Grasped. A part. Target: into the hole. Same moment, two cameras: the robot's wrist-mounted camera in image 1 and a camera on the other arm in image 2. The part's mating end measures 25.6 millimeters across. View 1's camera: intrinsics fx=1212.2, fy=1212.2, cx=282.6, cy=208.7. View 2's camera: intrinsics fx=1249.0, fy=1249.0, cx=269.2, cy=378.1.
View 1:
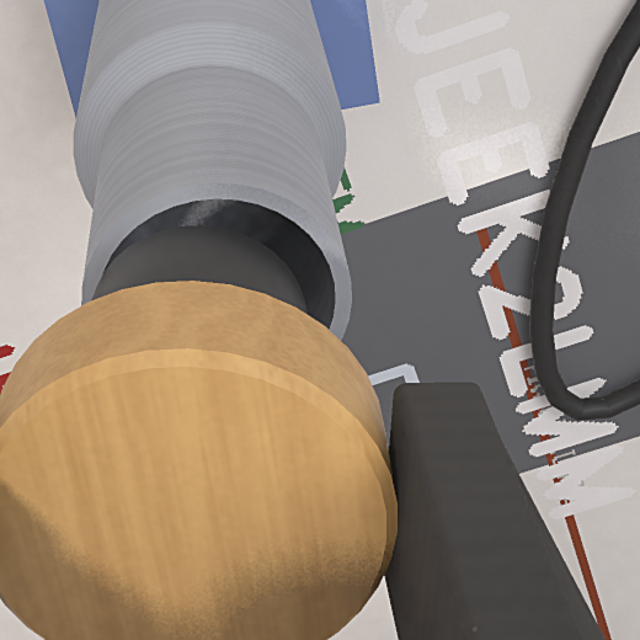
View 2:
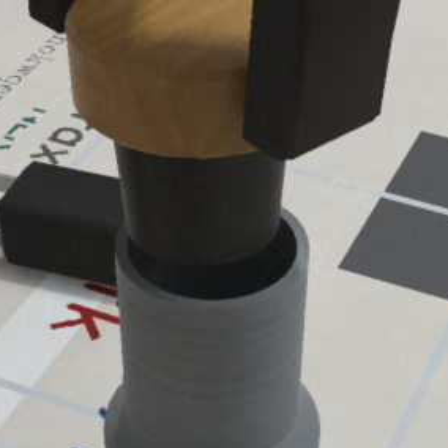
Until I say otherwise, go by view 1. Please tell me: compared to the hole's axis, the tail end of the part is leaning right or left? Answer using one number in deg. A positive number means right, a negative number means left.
-3
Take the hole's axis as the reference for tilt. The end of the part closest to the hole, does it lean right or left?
It leans right.
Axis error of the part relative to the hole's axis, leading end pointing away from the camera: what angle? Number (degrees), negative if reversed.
1
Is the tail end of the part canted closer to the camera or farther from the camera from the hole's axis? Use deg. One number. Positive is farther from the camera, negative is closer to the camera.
-1
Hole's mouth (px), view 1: [217, 303]
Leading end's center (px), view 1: [199, 321]
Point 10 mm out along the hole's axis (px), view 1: [220, 355]
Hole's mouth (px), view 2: [212, 244]
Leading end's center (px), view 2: [203, 220]
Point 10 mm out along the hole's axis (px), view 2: [212, 191]
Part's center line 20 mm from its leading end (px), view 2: [200, 103]
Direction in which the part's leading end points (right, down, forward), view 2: [-0.02, 0.75, 0.66]
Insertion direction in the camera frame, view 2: [-0.03, 0.72, 0.70]
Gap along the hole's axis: 3 mm
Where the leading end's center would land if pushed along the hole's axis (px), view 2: [203, 238]
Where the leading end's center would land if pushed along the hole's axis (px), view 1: [199, 304]
